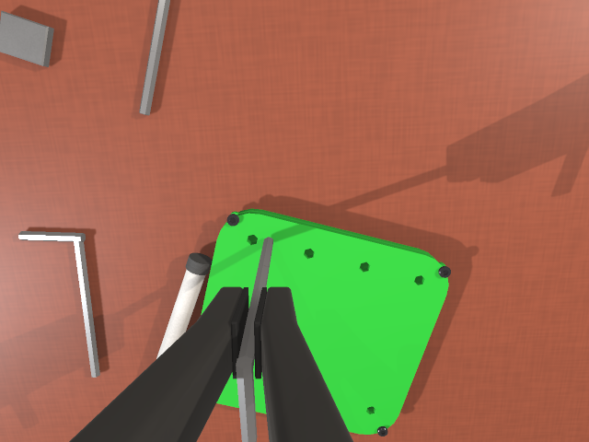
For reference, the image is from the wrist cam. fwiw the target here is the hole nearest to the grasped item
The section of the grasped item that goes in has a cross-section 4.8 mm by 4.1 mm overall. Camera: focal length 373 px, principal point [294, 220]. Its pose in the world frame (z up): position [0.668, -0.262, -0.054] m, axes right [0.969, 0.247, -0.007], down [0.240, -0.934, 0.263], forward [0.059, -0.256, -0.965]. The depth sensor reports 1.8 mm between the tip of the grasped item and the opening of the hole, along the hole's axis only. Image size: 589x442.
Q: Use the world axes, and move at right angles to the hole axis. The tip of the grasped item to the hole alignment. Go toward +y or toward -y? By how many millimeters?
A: 2.0 mm -y

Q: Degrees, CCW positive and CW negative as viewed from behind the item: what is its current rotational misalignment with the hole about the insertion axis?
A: 14.3°

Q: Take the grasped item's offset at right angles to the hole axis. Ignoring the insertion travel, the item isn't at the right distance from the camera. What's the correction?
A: Move it farther from the camera.

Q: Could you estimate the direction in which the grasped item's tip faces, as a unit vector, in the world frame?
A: [-0.02, 0.13, -0.99]

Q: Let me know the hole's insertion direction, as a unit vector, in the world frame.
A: [0.00, 0.00, -1.00]

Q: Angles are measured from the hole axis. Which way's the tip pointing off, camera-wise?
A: Toward the camera.

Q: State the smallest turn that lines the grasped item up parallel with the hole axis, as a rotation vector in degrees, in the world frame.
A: [-7, -1, 0]
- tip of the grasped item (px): [268, 241]
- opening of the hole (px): [252, 239]
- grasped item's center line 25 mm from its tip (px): [263, 268]
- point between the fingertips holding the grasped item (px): [255, 310]
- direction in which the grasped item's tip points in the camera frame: [0.02, -0.39, 0.92]
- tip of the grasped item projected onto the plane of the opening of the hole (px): [269, 239]
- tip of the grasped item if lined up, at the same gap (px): [251, 241]
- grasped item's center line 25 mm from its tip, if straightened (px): [264, 260]
